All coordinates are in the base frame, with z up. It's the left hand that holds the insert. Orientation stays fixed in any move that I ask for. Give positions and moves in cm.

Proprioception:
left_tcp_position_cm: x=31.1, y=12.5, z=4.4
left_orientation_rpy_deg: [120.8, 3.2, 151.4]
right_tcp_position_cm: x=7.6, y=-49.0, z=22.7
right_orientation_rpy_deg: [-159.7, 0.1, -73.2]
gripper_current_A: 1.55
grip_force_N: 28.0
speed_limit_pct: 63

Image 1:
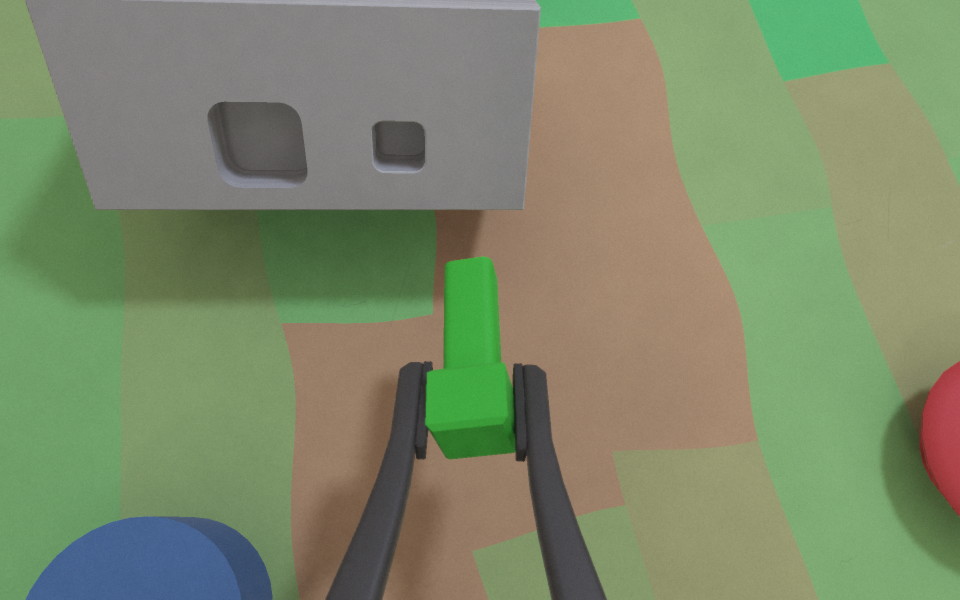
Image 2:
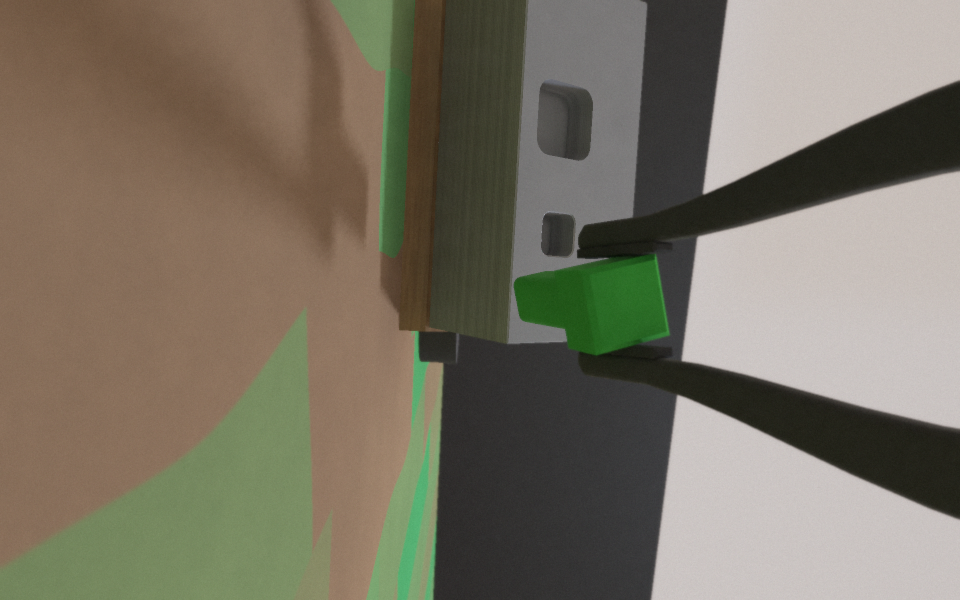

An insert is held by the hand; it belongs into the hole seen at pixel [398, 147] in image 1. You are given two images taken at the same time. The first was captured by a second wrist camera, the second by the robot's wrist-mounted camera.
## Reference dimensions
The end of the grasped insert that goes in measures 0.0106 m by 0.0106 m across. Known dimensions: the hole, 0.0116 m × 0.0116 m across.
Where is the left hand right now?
x=31.1, y=12.5, z=4.4

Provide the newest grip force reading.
28.0 N
